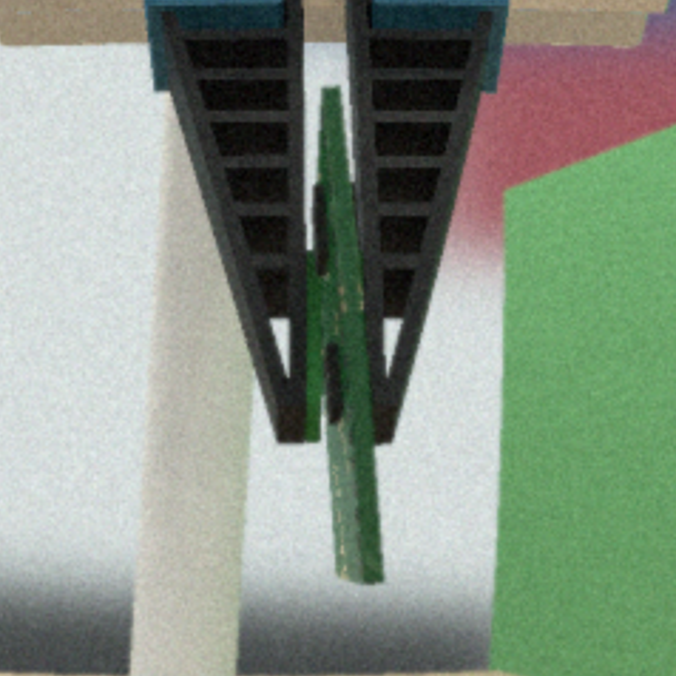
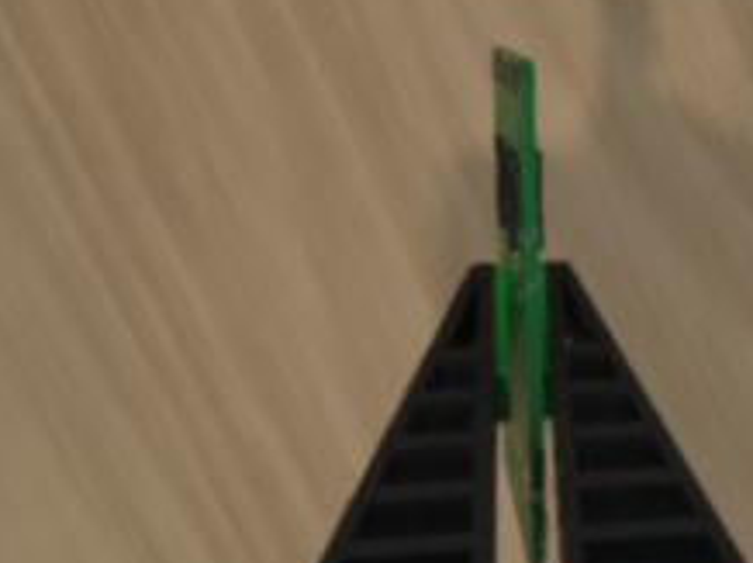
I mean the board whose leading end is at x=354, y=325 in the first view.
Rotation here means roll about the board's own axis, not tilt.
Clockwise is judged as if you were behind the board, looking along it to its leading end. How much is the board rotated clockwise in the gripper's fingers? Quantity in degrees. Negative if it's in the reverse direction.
5
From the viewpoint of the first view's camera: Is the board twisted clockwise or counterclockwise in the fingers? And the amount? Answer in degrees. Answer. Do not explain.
Counterclockwise, 5°
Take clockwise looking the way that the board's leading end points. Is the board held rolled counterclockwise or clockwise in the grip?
Clockwise
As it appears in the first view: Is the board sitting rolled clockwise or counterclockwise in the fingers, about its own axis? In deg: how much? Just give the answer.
Counterclockwise, 5°
